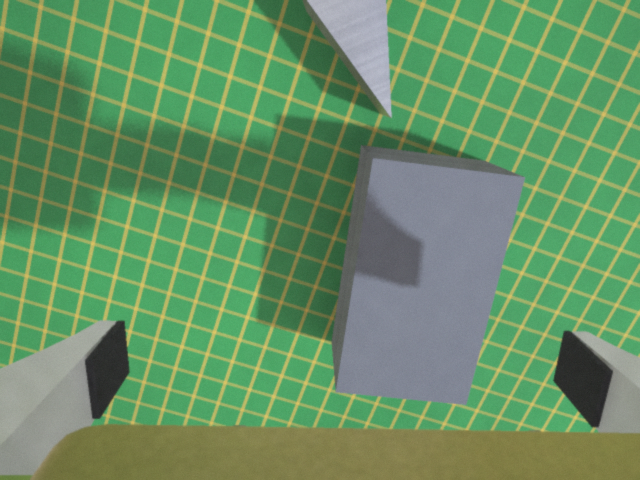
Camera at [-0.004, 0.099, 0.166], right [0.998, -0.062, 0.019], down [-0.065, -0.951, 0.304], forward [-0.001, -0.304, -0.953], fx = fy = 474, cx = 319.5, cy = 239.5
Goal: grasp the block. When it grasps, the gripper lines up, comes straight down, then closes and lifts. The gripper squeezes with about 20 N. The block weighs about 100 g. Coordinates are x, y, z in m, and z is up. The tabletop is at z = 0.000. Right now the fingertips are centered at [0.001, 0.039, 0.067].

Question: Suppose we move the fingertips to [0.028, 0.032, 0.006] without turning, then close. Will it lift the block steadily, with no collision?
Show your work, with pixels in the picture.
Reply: Open fingertips: [268, 270] and [547, 277]
Their height above the table: 0.006 m
Way in: clear.
The fingers overlap it by 0.026 m from their tips.
Width at the pads: 0.044 m
Once gripped, the pads press on it about 5° from head-on.
Weight: about 100 g
Center of mass: [412, 272], 0.005 m horizontally from the middle of where it's gripped
The pads can hold that.
Answer: Yes.

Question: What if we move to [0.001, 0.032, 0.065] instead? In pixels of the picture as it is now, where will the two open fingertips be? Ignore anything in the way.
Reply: [136, 368] and [550, 376]

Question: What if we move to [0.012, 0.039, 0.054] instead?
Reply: [189, 318] and [575, 327]

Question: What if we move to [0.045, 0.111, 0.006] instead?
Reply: [300, 29] and [623, 42]

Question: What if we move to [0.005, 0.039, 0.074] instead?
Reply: [137, 362] and [595, 372]

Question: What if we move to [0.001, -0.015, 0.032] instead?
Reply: [195, 432] and [492, 437]
